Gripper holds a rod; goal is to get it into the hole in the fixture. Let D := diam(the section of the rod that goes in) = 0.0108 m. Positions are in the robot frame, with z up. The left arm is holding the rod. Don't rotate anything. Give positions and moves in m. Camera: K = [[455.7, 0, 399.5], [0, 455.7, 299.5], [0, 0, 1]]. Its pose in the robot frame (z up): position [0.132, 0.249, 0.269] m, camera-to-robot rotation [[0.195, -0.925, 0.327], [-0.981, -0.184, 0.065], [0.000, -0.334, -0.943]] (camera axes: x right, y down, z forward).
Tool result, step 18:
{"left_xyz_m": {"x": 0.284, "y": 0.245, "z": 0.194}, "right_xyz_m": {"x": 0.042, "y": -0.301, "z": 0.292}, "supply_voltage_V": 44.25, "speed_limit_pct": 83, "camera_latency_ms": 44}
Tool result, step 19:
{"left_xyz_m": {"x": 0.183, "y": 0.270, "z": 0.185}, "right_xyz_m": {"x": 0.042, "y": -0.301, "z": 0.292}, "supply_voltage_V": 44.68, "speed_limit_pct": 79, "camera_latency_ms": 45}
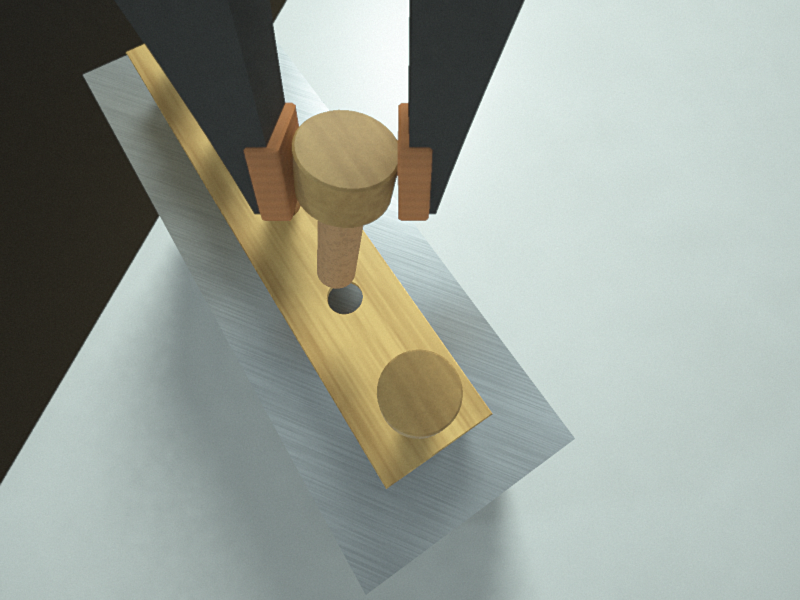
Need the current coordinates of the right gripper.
{"x": 0.042, "y": -0.301, "z": 0.292}
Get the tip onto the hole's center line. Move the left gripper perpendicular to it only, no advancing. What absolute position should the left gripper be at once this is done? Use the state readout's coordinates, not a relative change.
{"x": 0.183, "y": 0.270, "z": 0.185}
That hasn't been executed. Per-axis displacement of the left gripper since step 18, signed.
{"x": -0.101, "y": 0.025, "z": -0.009}
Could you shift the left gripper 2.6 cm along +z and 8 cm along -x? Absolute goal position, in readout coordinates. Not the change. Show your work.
Now at {"x": 0.183, "y": 0.270, "z": 0.185}
Move by {"x": -0.080, "y": 0.000, "z": 0.026}
x: 0.183 - 0.080 = 0.103
y: 0.270 + 0.000 = 0.270
z: 0.185 + 0.026 = 0.211
=> {"x": 0.103, "y": 0.270, "z": 0.211}
